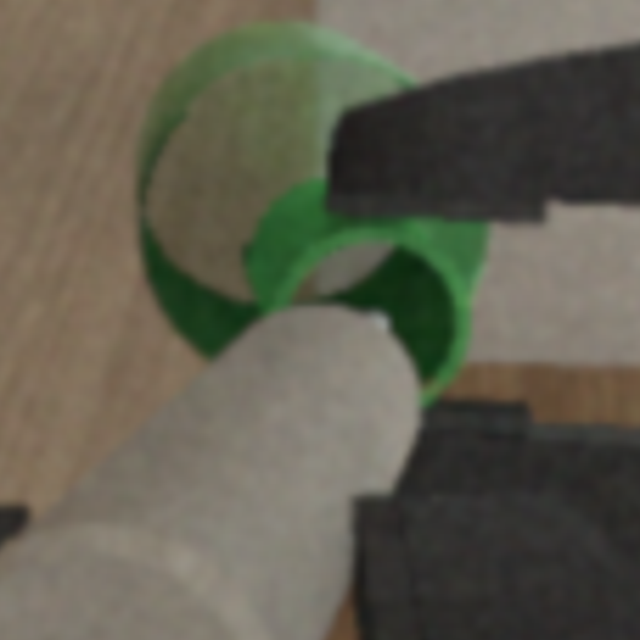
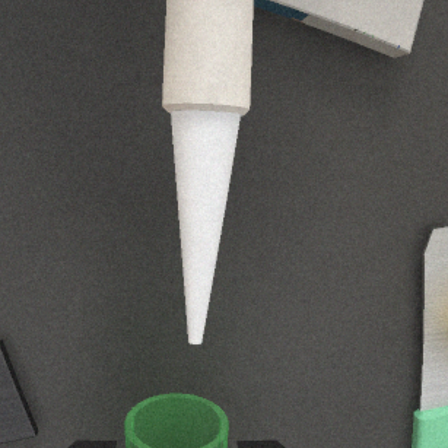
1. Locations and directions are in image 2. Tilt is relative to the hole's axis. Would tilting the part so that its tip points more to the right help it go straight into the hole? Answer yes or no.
yes
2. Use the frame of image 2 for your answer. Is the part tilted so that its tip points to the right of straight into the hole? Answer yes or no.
no
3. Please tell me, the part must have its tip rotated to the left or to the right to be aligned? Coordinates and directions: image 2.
To the right.
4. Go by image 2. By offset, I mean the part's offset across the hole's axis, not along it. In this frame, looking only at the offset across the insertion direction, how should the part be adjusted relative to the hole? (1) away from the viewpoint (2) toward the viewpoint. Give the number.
2
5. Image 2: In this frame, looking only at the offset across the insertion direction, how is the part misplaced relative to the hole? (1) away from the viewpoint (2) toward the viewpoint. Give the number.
1
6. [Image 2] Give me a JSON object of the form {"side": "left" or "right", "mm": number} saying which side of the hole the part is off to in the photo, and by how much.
{"side": "right", "mm": 3.2}
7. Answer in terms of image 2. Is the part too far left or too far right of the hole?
right
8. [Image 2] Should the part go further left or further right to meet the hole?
left
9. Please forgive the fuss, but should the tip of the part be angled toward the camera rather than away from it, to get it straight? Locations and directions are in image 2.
No
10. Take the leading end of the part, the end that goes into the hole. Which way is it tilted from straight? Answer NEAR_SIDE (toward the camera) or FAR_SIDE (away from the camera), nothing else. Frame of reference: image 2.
NEAR_SIDE
